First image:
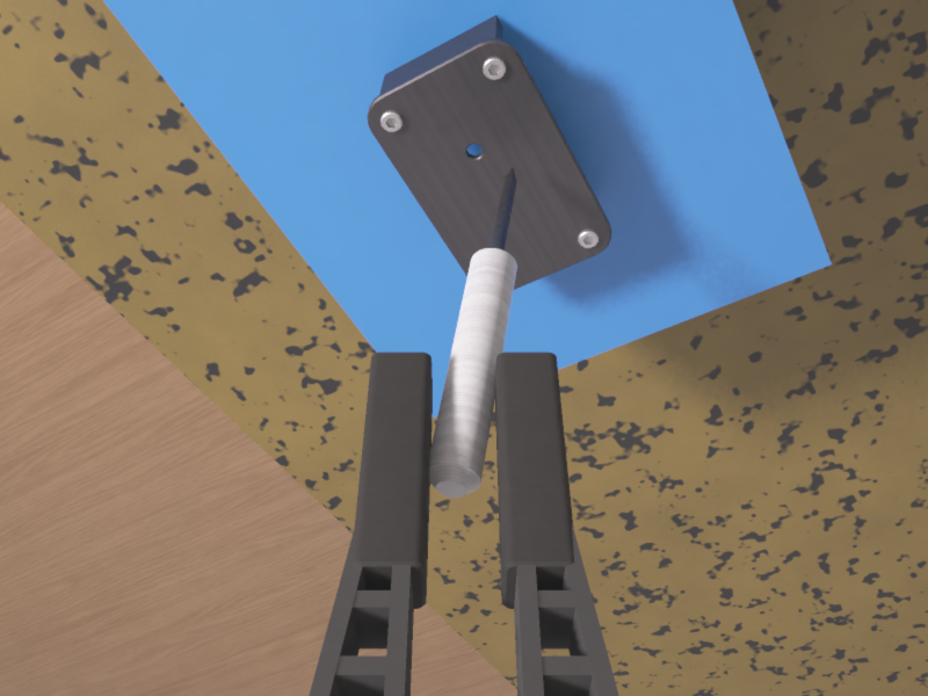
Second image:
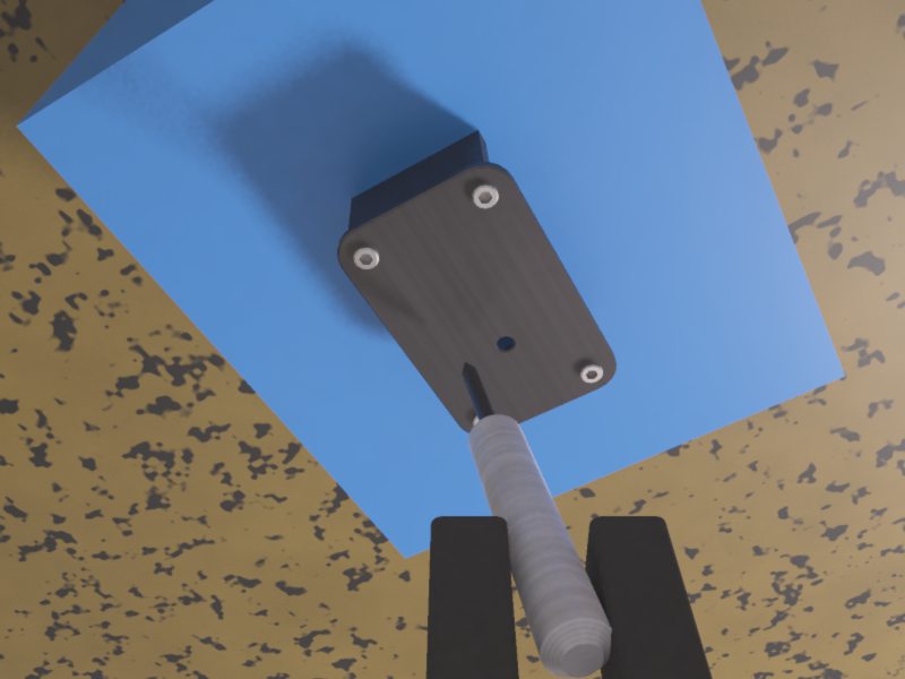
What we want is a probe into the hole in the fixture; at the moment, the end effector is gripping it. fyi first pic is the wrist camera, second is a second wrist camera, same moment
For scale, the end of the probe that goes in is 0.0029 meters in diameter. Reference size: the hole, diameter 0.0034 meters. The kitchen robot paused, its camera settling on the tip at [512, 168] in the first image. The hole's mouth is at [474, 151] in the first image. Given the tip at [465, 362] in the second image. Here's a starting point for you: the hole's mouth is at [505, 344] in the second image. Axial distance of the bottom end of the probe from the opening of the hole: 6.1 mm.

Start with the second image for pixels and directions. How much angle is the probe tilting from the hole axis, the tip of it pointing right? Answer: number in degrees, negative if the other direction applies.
-8

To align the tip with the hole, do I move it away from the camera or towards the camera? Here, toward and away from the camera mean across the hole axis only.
away

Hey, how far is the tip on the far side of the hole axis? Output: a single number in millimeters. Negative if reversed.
-1.4

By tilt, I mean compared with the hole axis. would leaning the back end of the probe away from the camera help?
yes

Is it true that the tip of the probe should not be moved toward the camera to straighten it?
No

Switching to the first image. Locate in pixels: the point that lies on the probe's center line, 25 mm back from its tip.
[496, 251]

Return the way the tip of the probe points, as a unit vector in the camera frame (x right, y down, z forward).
[0.15, -0.76, 0.63]

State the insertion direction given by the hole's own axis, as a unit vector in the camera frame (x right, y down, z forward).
[0.04, -0.63, 0.78]

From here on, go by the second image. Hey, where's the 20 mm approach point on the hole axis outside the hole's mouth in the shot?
[515, 410]

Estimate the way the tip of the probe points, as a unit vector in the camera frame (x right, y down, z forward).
[-0.15, -0.40, 0.90]

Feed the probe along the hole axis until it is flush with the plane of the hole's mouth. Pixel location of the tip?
[463, 343]

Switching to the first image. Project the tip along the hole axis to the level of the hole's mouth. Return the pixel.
[512, 154]
